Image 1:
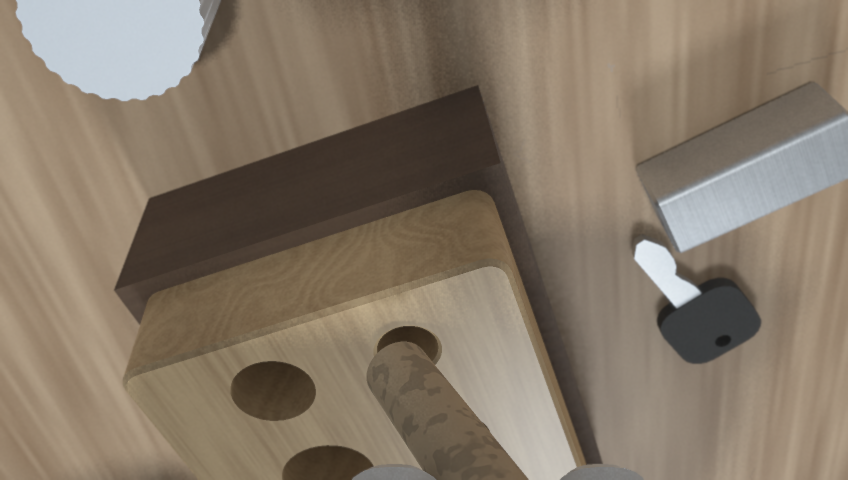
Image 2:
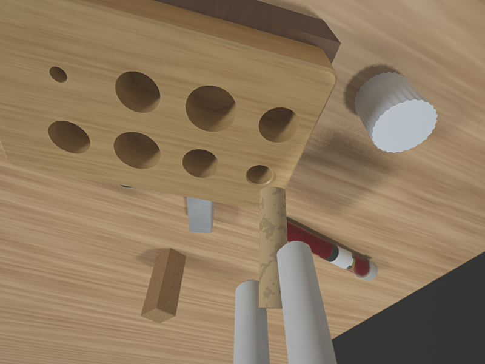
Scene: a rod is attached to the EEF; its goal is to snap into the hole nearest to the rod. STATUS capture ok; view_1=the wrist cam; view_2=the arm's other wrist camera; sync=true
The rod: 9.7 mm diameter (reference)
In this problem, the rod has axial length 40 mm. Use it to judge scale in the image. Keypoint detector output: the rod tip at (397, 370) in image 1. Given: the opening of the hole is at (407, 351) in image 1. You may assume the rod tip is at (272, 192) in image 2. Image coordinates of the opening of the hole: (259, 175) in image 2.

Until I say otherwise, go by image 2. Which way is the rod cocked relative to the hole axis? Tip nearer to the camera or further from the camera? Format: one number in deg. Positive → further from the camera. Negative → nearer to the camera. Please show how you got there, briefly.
If it were straight, the rod would be seen about 44° from end-on
It's seen about 67° from end-on
Its rear end leans 67 - 44 = 23° further from the camera, so its tip points nearer to the camera
Final answer: -23
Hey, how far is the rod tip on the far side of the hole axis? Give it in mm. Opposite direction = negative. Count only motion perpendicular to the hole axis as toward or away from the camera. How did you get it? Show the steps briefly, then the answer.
Image 2: tip at (272, 192), hole at (259, 175)
Image 1: tip at (397, 370), hole at (407, 351)
Let g be the gap along the axis, d the offset away from image 2's camera, and s the offset to the right in image 2
s ≈ 4.5 mm
In image 2 it looks 6.3 mm out along the axis: 0.66 g + 0.75 d - 0.02 s = 6.3
In image 1 it looks 2.7 mm out along the axis: 0.69 g - 0.43 d - 0.58 s = 2.7
Solving: g = 8.4 mm, d = 1.1 mm
Final answer: 1.1
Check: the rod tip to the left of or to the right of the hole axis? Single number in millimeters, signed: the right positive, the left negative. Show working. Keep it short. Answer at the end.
Tip at (272, 192), hole at (259, 175)
Gap along the axis ≈ 8.5 mm
Pushed straight in, it lands at (271, 177)
Its miss has a component of 11.5 px to the right
Scale that way ≈ 2.54 px/mm
Offset = 11.5 / 2.54 = 4.5 mm
Final answer: 4.5
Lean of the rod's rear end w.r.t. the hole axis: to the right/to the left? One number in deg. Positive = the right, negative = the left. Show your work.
Tip at (272, 192)
30 mm back along its center line: (273, 275)
If it were straight, that would be at (279, 262)
The difference has a component of 6.0 px to the left
At about 3.2 px/mm, that's 6.0 / 3.2 = 1.9 mm
Its rear end leans asin(1.9 / 30) = 4° that way, so its tip points to the right
Final answer: -4
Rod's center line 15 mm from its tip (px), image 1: (438, 427)
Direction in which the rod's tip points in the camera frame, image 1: [-0.40, -0.37, 0.84]
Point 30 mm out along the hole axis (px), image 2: (262, 237)
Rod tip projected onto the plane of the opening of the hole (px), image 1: (394, 332)
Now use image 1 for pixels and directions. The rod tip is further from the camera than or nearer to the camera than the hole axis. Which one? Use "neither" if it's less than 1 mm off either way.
Nearer
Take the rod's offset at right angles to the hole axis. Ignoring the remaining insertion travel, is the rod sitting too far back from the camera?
No.
